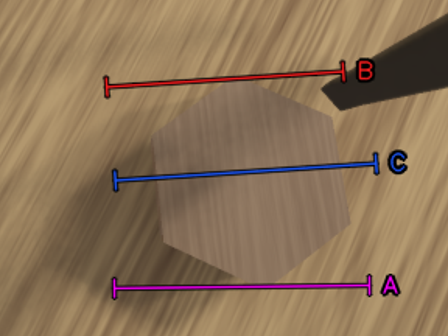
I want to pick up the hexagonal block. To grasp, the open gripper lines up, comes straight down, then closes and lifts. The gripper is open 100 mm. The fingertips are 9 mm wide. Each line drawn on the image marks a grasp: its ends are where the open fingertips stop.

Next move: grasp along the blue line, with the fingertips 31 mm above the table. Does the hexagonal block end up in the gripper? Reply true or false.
true
